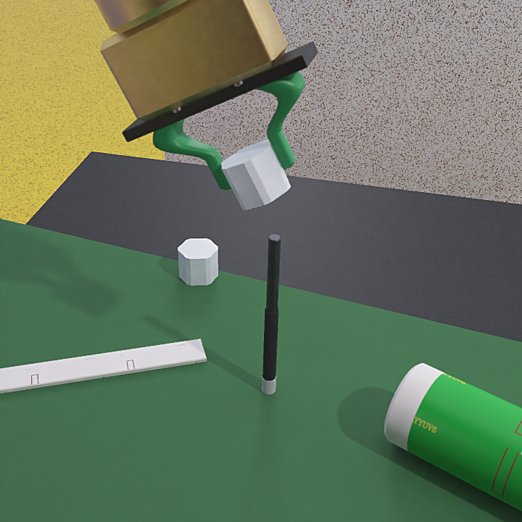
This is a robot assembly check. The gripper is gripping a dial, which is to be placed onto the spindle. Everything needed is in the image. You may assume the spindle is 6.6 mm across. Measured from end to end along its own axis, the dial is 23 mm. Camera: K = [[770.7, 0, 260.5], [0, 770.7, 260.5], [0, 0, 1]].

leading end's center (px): [266, 195]
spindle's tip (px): [274, 237]
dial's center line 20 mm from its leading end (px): [248, 160]
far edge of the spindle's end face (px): [274, 234]
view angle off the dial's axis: 73 degrees
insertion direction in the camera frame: [-0.02, 0.83, 0.56]
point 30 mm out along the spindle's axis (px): [276, 186]
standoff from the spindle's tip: 27.4 mm
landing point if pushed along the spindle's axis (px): [264, 241]

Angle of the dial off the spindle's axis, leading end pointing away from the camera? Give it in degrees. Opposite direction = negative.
-10

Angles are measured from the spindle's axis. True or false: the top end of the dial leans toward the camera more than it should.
False

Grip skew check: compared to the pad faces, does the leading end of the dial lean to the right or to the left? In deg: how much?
0 degrees

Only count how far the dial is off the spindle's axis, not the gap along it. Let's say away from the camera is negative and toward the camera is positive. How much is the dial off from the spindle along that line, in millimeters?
+4.8 mm

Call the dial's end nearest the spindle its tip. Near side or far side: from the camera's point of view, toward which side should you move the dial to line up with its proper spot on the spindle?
Far side
